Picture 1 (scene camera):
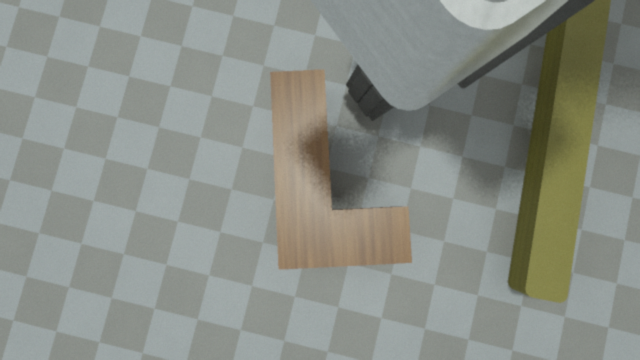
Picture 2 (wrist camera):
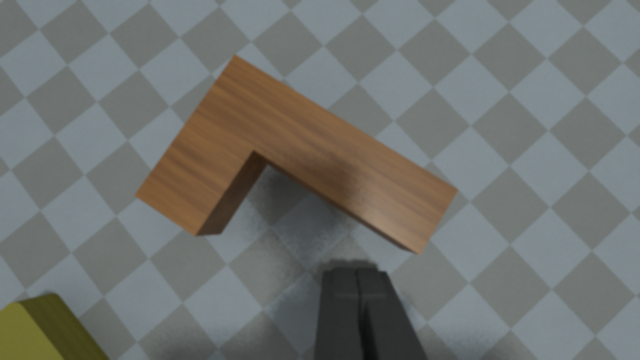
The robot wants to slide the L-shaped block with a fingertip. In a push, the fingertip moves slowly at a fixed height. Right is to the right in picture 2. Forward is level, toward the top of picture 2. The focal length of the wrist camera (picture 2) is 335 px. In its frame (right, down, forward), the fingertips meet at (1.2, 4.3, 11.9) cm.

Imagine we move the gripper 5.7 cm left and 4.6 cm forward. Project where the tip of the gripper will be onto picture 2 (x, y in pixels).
(201, 174)

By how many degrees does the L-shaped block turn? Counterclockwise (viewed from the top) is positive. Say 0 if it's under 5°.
-28
